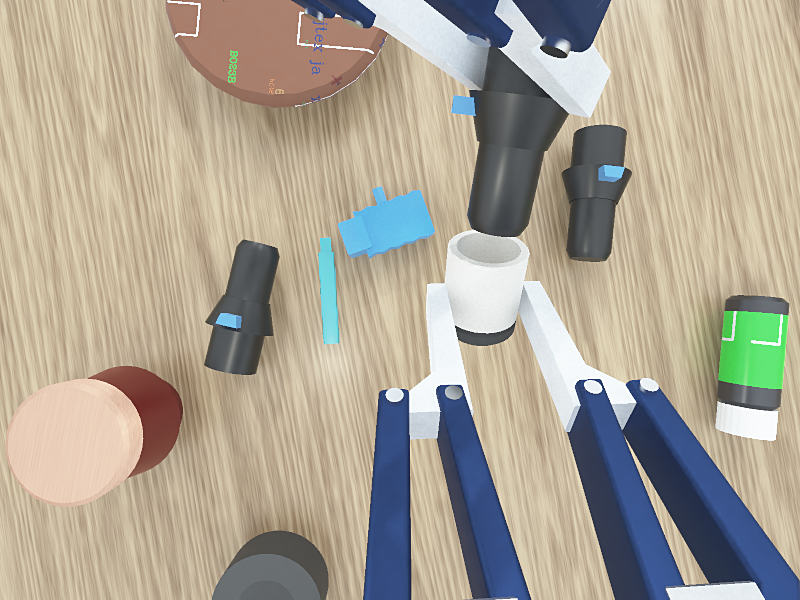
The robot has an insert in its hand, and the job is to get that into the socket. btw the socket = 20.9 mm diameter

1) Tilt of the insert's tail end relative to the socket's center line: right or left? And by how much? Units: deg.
2.7° right

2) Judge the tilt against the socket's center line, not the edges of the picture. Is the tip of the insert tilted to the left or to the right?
The tip is tilted to the left.

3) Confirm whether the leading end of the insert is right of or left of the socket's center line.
Right

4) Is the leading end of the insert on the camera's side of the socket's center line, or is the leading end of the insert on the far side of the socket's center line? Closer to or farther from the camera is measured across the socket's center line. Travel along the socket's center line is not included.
Camera's side

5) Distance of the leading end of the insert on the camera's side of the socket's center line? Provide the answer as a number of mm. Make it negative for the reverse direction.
8.2

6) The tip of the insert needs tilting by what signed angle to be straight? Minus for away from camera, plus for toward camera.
-13.2°

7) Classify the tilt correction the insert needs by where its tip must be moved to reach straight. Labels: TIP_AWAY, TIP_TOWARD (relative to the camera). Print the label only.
TIP_AWAY
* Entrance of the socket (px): (488, 247)
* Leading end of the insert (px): (495, 230)
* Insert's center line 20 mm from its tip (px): (508, 161)
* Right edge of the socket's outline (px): (520, 251)
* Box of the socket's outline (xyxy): [456, 232, 520, 263]
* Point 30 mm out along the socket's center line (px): (501, 156)
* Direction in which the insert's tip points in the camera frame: [-0.12, 0.92, 0.38]
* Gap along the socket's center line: 10.4 mm
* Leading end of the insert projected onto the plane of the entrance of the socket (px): (490, 260)
